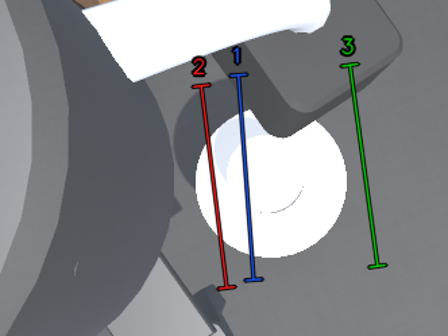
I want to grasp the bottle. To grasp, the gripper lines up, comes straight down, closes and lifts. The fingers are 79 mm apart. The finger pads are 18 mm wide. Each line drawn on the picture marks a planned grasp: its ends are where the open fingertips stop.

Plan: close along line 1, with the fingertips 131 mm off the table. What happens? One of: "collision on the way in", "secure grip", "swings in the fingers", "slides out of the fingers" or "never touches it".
secure grip
